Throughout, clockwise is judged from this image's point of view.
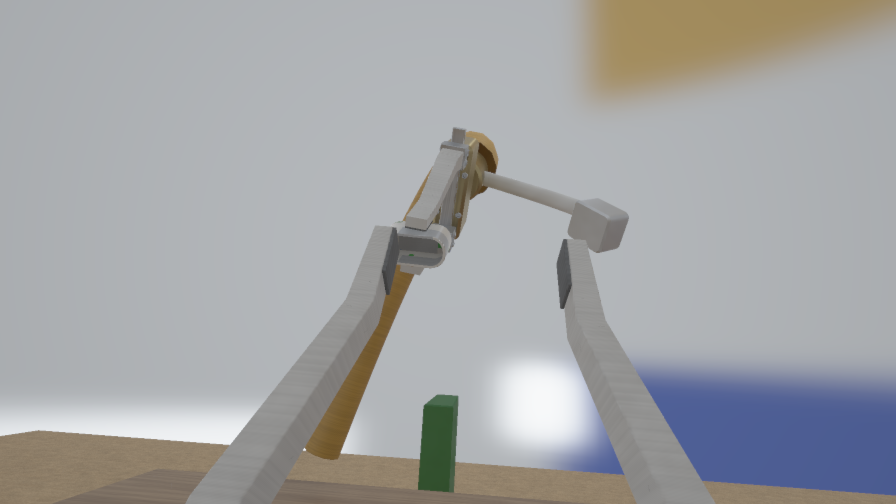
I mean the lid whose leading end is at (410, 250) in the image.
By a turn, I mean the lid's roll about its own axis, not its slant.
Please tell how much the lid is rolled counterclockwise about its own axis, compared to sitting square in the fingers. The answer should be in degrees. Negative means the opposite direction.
5
